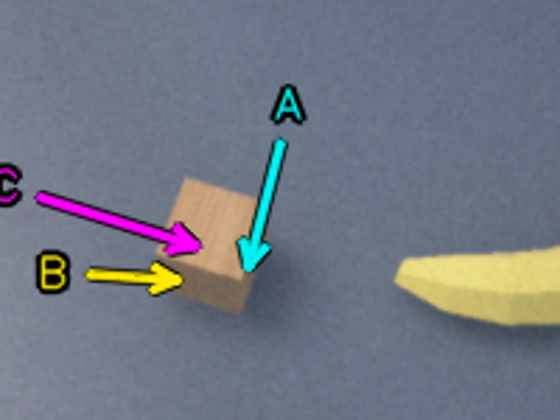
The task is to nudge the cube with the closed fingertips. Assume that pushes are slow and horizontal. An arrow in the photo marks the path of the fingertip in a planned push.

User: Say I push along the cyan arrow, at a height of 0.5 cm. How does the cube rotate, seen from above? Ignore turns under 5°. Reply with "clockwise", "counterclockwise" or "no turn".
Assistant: clockwise
